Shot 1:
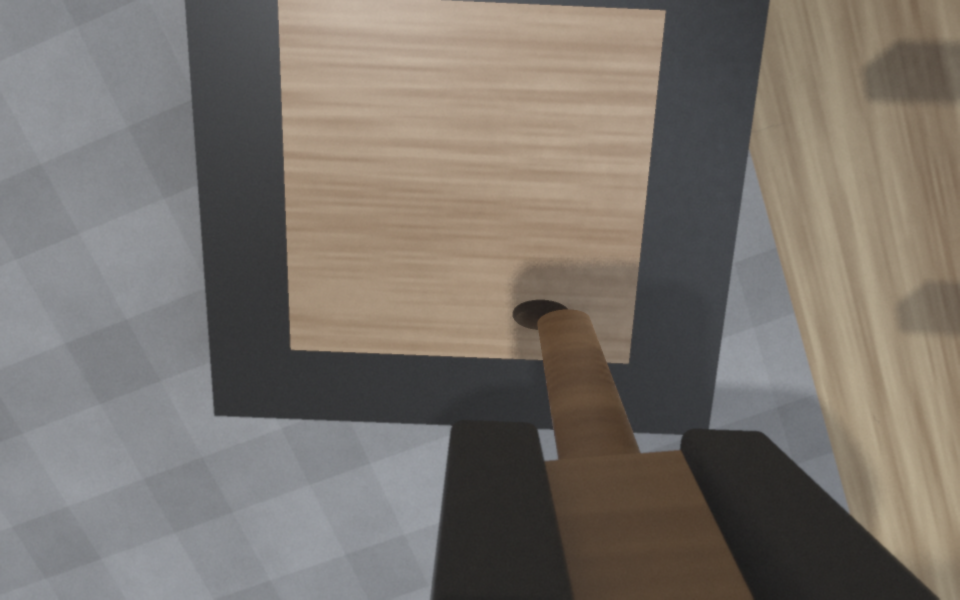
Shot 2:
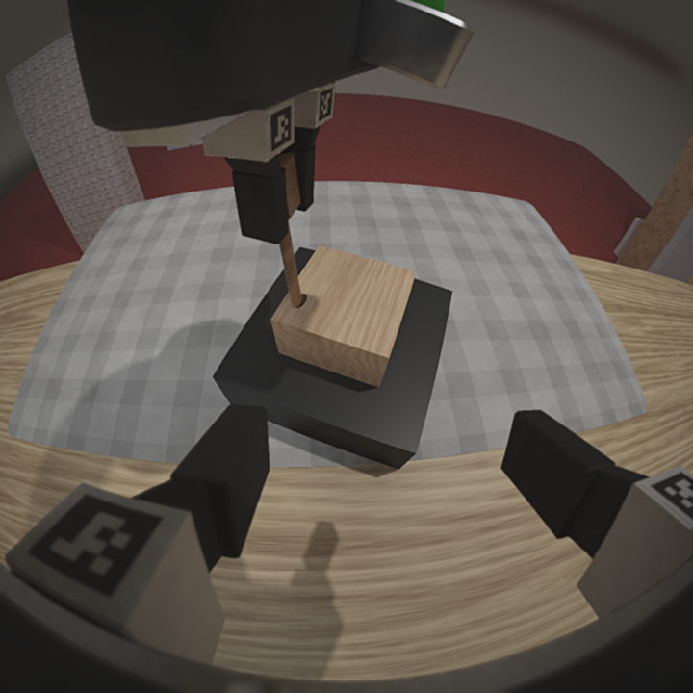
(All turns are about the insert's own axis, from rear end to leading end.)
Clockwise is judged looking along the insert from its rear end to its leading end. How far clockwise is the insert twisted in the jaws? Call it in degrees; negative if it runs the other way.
-9
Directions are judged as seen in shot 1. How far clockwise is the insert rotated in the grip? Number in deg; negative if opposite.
-9
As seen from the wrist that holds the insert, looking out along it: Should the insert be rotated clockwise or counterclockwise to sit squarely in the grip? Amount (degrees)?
clockwise, 9°
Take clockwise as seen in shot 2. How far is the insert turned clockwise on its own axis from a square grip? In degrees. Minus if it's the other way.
-9
